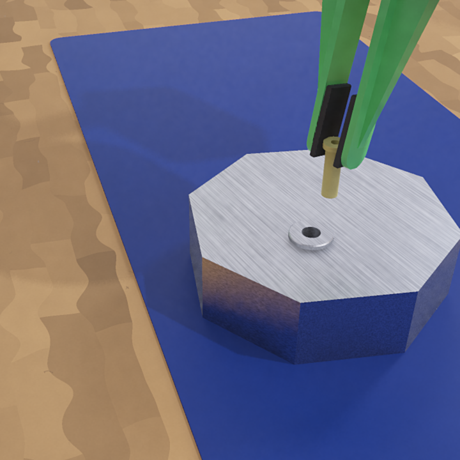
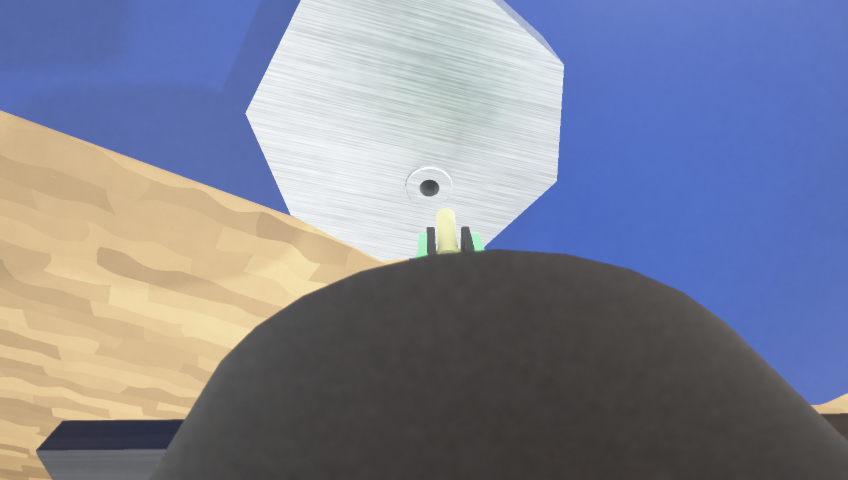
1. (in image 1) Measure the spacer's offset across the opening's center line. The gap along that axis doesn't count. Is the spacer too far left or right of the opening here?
right

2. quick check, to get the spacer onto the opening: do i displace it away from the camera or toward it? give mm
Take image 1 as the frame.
away from the camera, 1.4 mm

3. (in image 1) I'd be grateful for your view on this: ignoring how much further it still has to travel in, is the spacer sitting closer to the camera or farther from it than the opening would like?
closer
